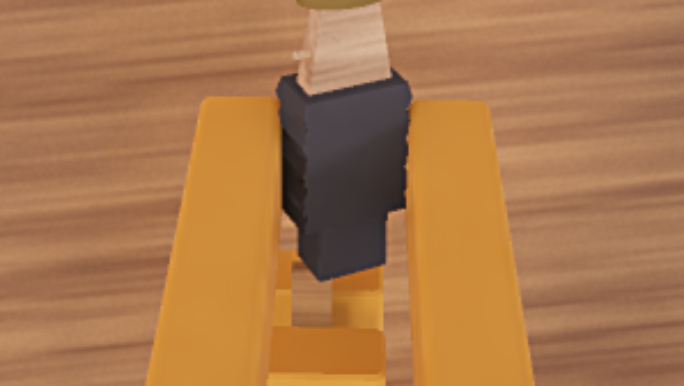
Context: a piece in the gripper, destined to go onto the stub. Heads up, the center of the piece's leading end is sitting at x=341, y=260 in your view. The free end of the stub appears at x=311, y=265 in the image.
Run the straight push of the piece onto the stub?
Not yet. Roll the piece 27° clockwise, as seen from its back end. Move the piece 3.8 mm left and 2.0 mm to the far side. Then guide it straight on.
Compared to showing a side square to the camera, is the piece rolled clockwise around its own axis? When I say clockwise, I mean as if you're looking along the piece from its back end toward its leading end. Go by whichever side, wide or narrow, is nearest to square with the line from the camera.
no
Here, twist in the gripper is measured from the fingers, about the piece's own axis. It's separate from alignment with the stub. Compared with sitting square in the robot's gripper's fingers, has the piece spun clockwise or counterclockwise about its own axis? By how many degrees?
counterclockwise, 27°
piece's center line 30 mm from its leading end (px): x=344, y=47
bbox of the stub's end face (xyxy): [291, 258, 332, 271]
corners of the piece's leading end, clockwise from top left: x=295, y=254, x=362, y=237, x=387, y=265, x=319, y=284
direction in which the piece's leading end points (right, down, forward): [-0.01, 0.95, 0.32]
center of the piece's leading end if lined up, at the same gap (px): x=312, y=250
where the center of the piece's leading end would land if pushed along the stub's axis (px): x=341, y=274
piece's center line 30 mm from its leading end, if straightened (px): x=344, y=47
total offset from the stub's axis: 4.3 mm
